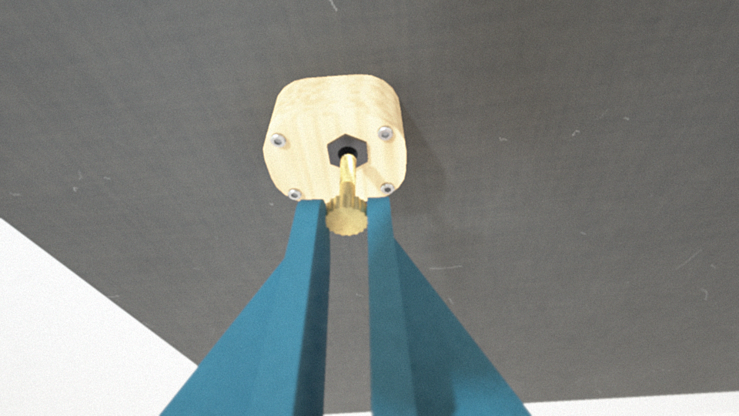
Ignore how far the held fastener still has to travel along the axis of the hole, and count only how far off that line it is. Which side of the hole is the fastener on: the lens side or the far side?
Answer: the lens side

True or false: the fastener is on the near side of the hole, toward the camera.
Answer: True

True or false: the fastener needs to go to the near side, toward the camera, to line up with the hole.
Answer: False
